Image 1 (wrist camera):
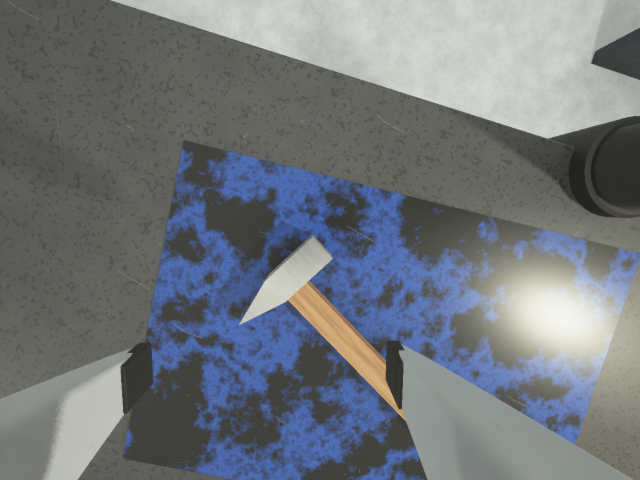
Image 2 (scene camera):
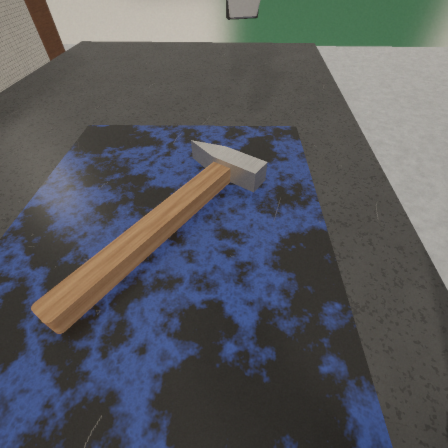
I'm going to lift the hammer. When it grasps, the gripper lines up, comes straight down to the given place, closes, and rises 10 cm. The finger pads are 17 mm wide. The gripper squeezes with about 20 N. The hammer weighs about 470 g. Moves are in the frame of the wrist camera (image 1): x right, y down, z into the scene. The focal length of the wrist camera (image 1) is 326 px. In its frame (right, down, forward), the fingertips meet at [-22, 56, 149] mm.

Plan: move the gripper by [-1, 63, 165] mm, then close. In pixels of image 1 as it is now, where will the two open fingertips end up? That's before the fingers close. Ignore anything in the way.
[239, 363] and [350, 362]

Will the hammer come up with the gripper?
No.
